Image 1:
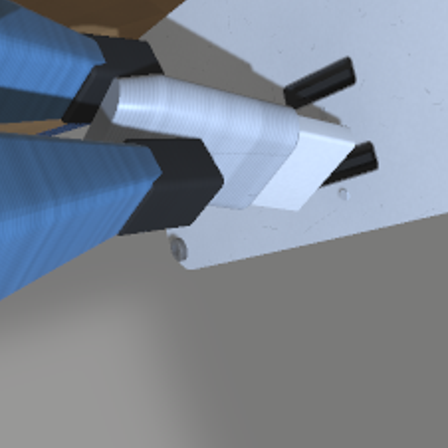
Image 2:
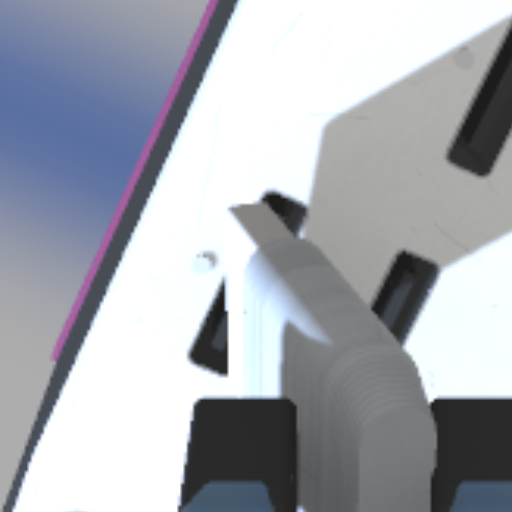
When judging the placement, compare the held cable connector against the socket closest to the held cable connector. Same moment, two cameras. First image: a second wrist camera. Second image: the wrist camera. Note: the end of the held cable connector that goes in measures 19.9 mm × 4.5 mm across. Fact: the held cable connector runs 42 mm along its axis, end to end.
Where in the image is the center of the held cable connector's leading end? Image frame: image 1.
(322, 170)
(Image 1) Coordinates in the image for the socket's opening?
(338, 167)
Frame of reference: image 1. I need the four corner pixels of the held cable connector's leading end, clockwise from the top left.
(349, 125), (357, 145), (297, 213), (291, 193)
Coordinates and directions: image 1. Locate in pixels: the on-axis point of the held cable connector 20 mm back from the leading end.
(223, 152)
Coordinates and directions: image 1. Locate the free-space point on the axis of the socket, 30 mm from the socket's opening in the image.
(197, 198)
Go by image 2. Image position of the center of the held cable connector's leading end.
(247, 294)
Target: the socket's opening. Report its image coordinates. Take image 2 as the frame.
(247, 284)
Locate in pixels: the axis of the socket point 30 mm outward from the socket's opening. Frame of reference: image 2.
(242, 393)
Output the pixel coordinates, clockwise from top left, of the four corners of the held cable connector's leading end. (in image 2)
(225, 205), (268, 200), (268, 379), (227, 385)
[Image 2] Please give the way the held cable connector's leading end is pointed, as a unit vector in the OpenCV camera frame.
[-0.34, -0.37, 0.86]
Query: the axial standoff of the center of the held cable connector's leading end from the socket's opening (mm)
3.7
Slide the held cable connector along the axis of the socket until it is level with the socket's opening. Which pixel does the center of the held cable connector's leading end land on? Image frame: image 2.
(248, 283)
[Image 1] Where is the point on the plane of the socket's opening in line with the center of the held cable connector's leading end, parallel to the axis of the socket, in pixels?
(337, 167)
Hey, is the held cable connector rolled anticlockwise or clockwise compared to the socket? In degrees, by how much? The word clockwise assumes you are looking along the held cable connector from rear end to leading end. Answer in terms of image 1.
25 degrees anticlockwise
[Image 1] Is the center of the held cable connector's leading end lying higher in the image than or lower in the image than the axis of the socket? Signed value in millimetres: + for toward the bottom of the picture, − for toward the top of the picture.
0.0
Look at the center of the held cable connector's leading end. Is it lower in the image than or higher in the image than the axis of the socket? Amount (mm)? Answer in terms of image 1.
0.0 mm
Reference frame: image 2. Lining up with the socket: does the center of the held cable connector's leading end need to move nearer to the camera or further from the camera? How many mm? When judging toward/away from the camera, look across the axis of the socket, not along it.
0.1 mm further
